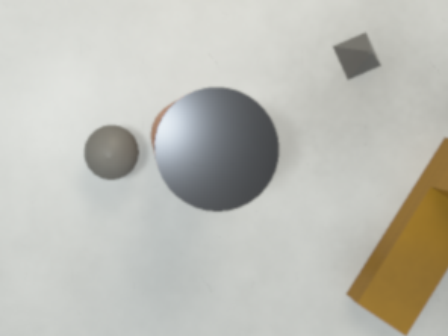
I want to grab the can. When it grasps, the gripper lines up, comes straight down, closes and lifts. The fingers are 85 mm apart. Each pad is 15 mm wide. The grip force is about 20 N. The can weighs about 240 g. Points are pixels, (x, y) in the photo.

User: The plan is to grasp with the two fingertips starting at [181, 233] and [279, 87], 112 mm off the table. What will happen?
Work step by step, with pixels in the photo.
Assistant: Way in: clear.
The fingers overlap it by 22 mm from their tips.
Width at the pads: 51 mm
Once gripped, the pads press on it about 10° from head-on.
Weight: about 240 g
Center of mass: [195, 139], 13 mm horizontally from the middle of where it's gripped
The pads can hold that.
Answer: It's held firmly, and lifts cleanly.
